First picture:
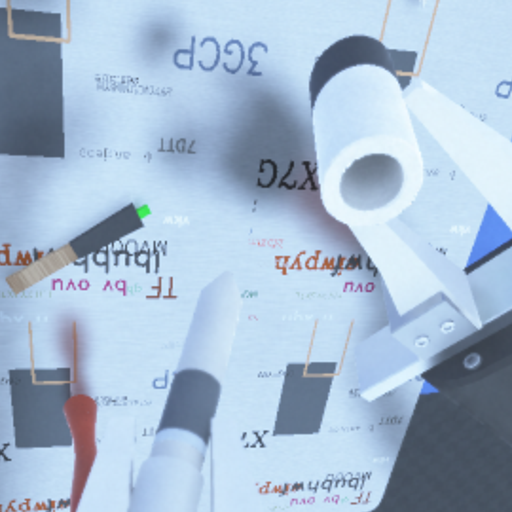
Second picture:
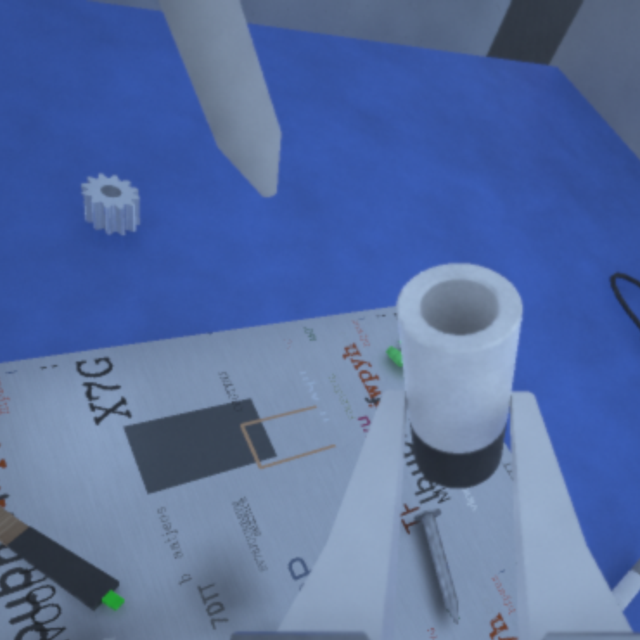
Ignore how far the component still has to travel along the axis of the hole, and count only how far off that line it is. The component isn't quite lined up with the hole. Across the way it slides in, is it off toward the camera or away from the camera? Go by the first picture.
away
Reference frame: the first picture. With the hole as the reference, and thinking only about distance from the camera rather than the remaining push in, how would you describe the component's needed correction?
Closer to the camera
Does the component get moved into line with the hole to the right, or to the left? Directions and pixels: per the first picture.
right
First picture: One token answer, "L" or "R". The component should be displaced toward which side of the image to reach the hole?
R
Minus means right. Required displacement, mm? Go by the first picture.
-30.8 mm
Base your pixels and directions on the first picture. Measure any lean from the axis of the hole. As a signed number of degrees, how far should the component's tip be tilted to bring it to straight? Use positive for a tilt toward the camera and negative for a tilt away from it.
+2°
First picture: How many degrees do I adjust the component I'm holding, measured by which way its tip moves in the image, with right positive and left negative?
-9°
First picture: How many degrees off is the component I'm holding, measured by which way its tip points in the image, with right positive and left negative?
9°
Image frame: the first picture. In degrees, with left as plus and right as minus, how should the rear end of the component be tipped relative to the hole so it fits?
-9°
